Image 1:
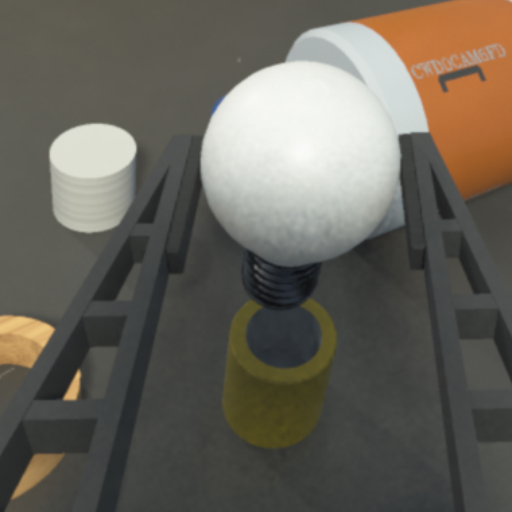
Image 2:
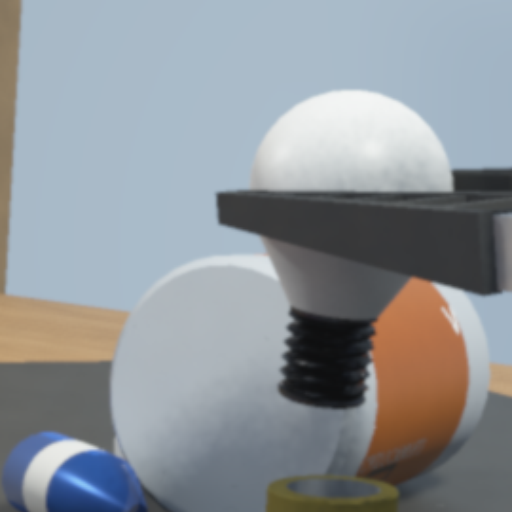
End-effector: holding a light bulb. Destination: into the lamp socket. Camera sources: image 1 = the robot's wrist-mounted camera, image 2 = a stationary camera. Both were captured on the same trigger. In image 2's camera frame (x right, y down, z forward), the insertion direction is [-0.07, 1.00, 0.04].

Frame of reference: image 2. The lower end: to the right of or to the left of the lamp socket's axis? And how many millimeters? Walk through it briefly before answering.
Lower end at (321, 397), lamp socket at (333, 487)
Gap along the axis ≈ 16.8 mm
Pushed straight in, it lands at (315, 487)
Its miss has a component of 17.9 px to the left
Scale that way ≈ 5.41 px/mm
Offset = 17.9 / 5.41 = 3.3 mm
=> left, 3.3 mm

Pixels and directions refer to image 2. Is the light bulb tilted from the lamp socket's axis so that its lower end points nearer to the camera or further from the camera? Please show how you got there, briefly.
If it were straight, the light bulb would be seen about 82° from end-on
It's seen about 76° from end-on
Its top leans 82 - 76 = 6° nearer to the camera, so its lower end points further from the camera
=> further

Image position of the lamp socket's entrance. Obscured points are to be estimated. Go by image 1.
(284, 334)

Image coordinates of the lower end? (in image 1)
(279, 277)

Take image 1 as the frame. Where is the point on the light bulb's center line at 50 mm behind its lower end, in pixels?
(309, 118)

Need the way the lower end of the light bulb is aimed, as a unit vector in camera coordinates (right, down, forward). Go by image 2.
[-0.16, 0.98, 0.14]

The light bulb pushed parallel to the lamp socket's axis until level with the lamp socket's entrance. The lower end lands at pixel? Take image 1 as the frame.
(271, 327)

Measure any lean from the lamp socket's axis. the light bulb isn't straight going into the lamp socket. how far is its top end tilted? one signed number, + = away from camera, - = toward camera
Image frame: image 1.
-8°

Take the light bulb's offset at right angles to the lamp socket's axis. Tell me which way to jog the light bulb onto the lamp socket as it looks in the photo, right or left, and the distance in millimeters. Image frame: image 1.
Right, 3.0 millimeters

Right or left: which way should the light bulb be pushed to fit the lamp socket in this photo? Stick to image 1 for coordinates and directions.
It should be pushed to the right.
